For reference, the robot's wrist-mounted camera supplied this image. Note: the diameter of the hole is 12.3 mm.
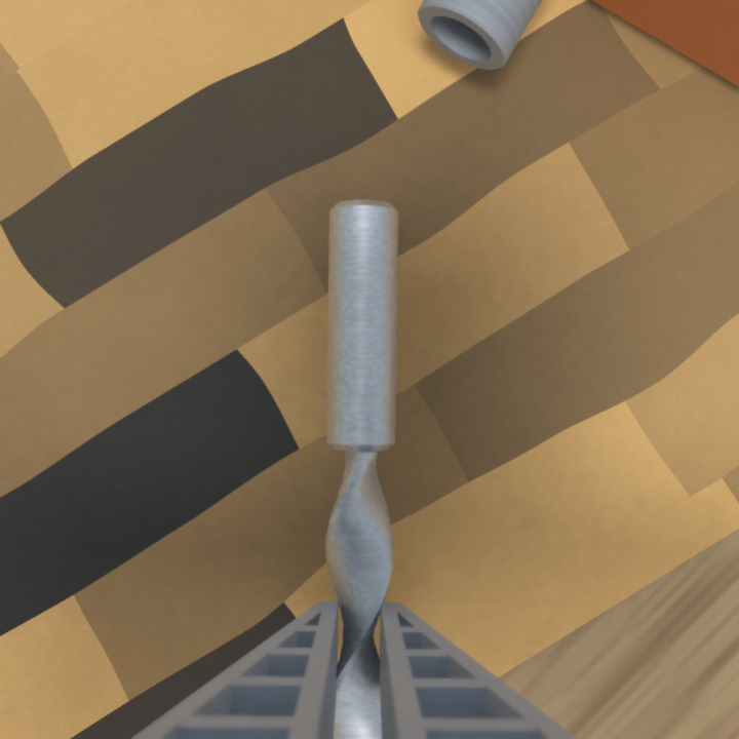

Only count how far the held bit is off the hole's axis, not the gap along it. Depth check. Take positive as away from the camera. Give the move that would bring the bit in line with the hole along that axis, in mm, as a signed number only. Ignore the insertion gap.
+1

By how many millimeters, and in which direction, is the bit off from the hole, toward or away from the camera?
1 mm toward the camera

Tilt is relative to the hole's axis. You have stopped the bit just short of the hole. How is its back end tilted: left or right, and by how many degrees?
Right, 29°

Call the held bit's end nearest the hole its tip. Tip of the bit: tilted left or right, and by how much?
Left by 29°
